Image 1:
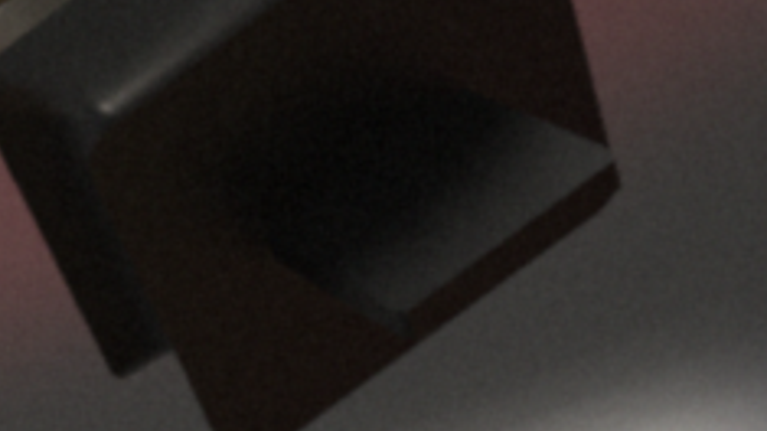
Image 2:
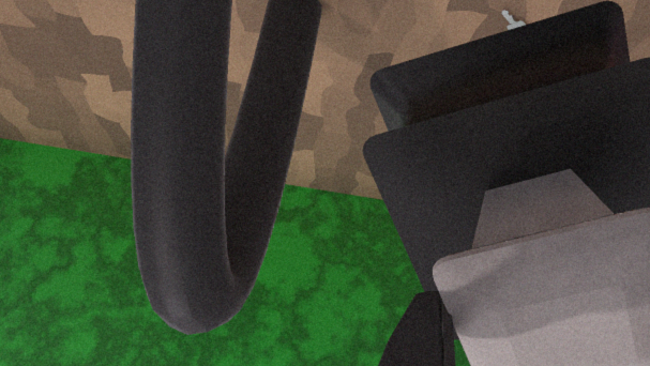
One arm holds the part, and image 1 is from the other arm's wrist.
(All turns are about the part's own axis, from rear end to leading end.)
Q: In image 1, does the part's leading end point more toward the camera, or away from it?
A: Toward

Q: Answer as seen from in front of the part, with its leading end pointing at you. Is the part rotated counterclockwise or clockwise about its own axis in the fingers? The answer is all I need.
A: Clockwise

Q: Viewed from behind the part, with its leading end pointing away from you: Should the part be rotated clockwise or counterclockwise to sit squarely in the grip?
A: Clockwise

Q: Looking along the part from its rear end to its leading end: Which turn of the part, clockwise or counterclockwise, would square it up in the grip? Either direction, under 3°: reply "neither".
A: Clockwise
